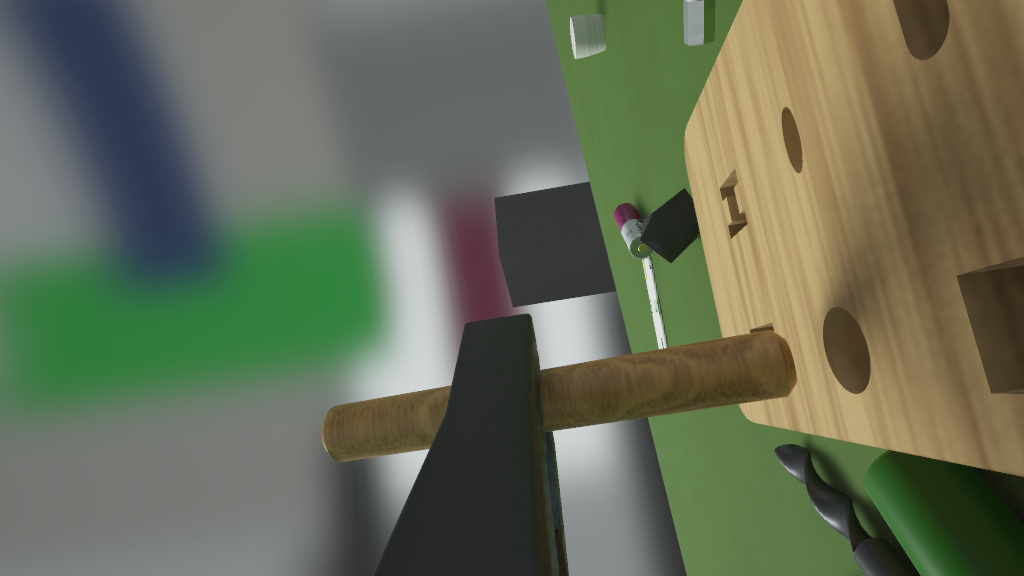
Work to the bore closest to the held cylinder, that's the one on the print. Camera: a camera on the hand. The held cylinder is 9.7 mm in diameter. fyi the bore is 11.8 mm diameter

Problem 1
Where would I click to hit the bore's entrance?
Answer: (845, 350)

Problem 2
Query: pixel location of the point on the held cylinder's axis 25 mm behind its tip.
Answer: (615, 389)

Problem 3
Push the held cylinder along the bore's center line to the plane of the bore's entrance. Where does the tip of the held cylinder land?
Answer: (830, 355)

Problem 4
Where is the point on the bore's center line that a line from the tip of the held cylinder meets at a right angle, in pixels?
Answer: (801, 356)

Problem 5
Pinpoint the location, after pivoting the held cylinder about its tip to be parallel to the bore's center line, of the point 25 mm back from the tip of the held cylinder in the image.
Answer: (615, 386)

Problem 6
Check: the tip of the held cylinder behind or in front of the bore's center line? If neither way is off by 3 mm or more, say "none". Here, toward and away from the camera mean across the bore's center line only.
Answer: Behind

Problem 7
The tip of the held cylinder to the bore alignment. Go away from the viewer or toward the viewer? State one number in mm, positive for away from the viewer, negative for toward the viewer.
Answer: -4.7

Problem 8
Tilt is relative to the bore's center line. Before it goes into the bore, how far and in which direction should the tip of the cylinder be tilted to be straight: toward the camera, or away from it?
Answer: 10° away from the camera

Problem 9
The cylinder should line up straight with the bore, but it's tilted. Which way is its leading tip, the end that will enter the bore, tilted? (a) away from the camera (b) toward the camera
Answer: b

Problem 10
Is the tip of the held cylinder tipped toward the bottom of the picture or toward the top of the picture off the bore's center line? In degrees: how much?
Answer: 1 degree up
